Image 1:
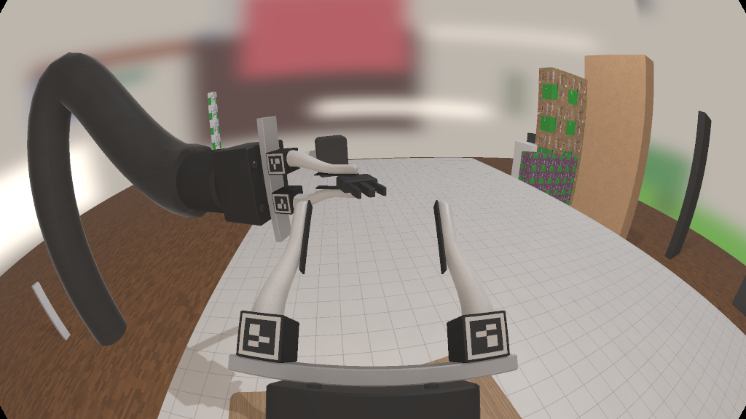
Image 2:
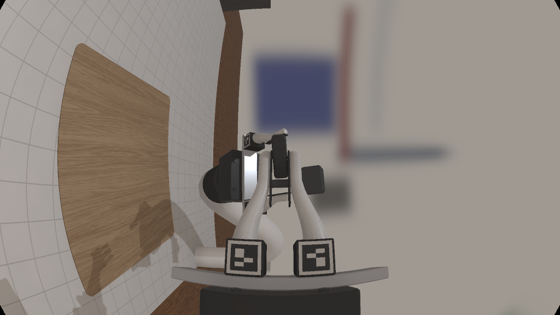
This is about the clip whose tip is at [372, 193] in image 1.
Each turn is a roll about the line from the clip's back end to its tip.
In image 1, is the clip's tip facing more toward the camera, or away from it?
toward
